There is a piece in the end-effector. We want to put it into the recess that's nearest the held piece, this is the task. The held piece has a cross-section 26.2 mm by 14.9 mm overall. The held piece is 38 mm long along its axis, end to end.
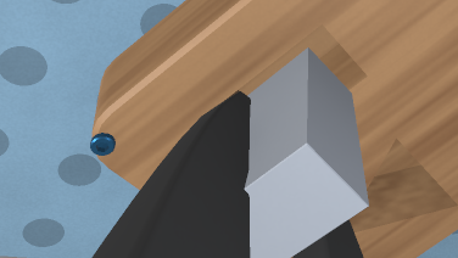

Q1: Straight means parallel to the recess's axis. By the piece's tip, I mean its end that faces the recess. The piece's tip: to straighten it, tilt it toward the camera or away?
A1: Toward, by 12.0°.
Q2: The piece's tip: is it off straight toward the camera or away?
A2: Away, by 12.0°.
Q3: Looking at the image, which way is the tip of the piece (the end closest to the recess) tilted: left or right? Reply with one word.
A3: right
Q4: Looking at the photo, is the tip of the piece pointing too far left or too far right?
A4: It's pointing too far right.
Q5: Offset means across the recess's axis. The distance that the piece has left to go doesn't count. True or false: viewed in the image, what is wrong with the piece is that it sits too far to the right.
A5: False
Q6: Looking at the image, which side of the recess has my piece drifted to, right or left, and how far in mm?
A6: Left, 3 mm
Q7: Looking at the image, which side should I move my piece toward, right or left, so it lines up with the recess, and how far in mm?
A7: Right, 3 mm
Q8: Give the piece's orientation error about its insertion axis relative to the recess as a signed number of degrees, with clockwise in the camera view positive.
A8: -3.9°
